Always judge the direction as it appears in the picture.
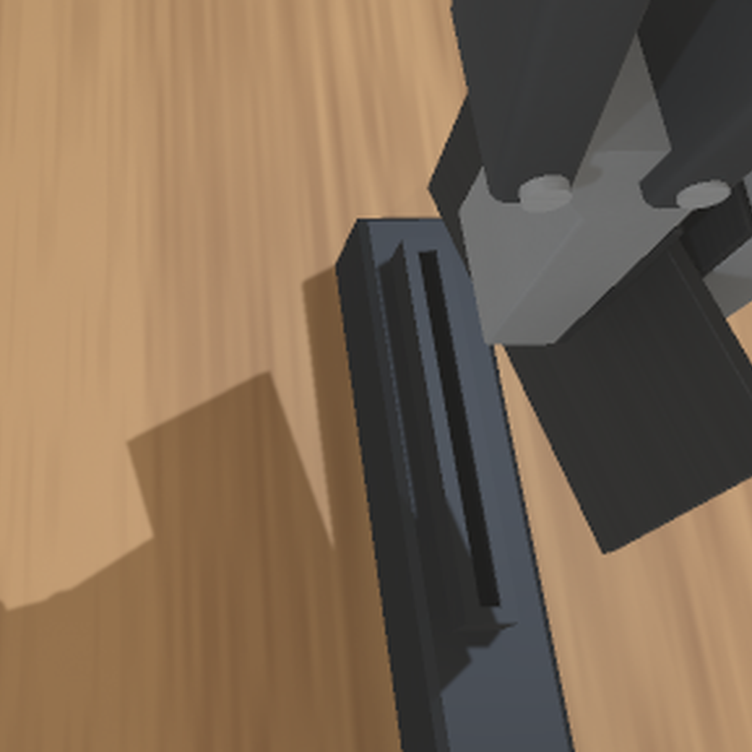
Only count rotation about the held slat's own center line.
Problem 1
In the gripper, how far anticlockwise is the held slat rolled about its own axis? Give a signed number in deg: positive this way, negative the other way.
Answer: 14
